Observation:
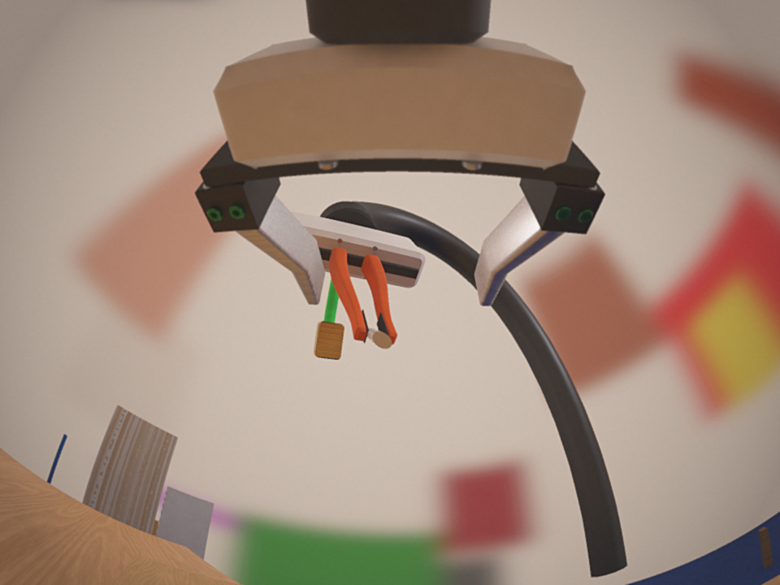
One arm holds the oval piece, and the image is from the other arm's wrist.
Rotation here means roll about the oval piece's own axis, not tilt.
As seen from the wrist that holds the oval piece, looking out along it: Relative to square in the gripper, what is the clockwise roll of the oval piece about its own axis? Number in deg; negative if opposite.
-27
